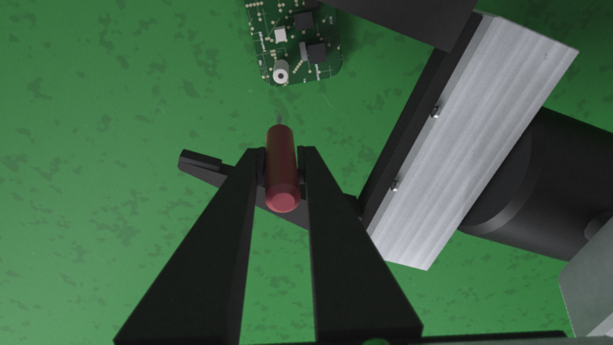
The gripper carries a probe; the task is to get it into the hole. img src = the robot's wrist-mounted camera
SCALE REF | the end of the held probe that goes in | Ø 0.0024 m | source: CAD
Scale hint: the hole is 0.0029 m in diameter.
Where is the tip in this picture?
(278, 113)
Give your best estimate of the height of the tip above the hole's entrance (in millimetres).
19
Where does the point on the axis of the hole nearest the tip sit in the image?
(280, 88)
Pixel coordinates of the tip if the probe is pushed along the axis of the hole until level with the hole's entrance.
(279, 99)
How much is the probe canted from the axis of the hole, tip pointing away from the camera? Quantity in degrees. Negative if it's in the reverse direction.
-0.2
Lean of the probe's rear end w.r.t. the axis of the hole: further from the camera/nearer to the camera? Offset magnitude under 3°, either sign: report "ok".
ok
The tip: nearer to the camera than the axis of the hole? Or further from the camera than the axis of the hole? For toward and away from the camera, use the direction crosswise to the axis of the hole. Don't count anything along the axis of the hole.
Further
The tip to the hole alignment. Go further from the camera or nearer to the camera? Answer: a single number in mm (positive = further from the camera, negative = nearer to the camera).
-12
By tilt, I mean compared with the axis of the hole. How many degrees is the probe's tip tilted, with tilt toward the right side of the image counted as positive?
-2.7°
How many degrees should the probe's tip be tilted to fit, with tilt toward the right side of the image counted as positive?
2.7°
